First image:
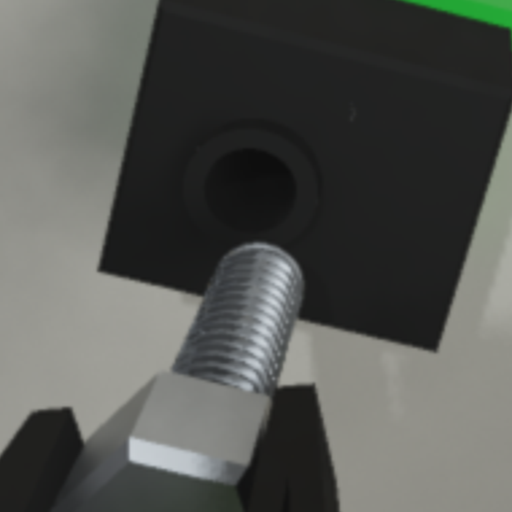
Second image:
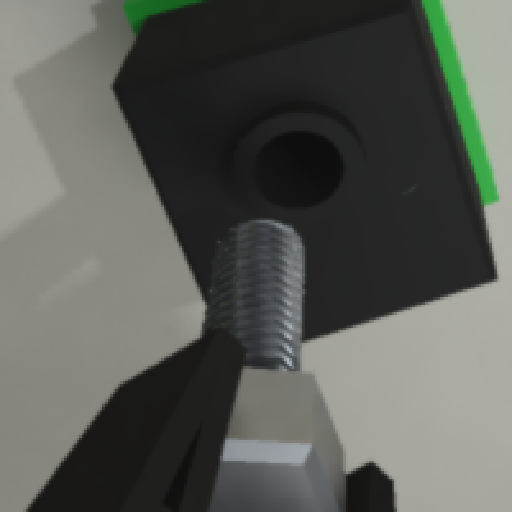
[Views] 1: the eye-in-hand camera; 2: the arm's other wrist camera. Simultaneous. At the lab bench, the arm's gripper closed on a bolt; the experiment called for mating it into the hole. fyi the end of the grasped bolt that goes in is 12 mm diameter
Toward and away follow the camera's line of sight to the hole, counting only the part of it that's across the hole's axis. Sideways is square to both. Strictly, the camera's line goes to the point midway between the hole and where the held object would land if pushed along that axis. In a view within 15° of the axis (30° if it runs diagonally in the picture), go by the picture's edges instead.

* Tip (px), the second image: [259, 255]
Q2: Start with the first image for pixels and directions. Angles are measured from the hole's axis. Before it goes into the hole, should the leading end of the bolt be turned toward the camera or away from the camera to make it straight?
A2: toward
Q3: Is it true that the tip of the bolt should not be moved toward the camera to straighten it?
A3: No
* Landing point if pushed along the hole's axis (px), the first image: [273, 239]
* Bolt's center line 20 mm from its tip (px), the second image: [249, 360]
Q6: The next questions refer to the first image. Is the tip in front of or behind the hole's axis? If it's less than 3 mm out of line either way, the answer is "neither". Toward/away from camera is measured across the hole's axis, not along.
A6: Behind
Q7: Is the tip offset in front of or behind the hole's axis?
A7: Behind
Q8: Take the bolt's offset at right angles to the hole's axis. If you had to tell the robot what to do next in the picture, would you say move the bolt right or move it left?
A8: I'd say move it left.
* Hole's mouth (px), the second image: [298, 170]
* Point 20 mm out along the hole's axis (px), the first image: [215, 277]
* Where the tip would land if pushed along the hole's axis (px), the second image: [266, 211]
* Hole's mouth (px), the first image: [250, 191]
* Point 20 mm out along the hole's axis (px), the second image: [289, 259]
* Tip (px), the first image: [259, 282]
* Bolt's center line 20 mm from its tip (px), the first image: [223, 383]
